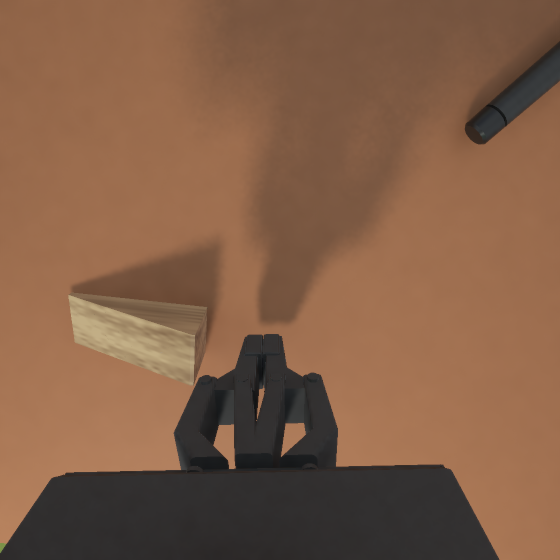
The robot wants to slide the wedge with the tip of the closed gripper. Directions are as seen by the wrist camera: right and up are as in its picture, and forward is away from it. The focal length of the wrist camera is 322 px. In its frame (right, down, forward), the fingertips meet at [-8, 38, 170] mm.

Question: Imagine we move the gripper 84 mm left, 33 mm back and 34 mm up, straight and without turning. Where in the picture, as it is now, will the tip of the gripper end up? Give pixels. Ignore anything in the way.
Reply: [62, 288]

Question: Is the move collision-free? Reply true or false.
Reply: false
